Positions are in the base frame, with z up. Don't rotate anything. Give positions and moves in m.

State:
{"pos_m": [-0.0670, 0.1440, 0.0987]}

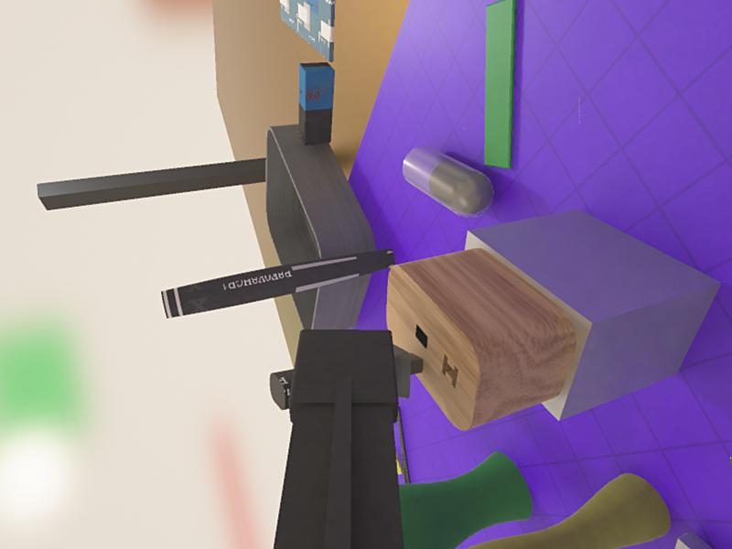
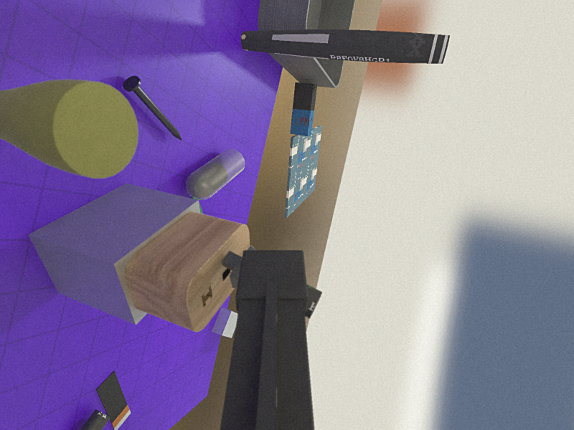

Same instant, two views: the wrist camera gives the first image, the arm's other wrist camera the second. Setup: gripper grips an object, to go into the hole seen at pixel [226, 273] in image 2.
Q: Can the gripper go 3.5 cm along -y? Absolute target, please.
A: [-0.0670, 0.1090, 0.0987]
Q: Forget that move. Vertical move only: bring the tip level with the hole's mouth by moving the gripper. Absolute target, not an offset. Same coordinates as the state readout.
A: [-0.0670, 0.1440, 0.0979]
